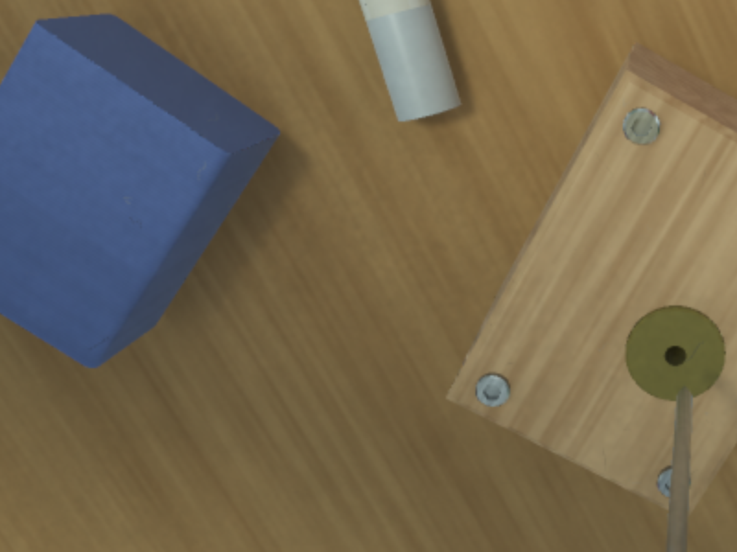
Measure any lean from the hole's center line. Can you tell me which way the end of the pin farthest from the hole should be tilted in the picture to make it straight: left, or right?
Right

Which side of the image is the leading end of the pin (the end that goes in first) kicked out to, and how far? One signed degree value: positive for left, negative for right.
-3°

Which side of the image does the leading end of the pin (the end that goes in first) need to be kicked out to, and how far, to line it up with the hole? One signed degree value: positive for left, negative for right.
3°

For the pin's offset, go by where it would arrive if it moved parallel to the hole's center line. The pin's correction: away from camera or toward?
Away from the camera.

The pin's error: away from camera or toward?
Toward the camera.

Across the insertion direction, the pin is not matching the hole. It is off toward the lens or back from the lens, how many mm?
Toward the lens, 1 mm.

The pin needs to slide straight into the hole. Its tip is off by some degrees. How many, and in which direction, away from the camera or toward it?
2 degrees, toward the camera.

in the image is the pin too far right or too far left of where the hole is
too far right

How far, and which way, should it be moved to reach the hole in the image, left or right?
1 mm left

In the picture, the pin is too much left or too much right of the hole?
Too much right
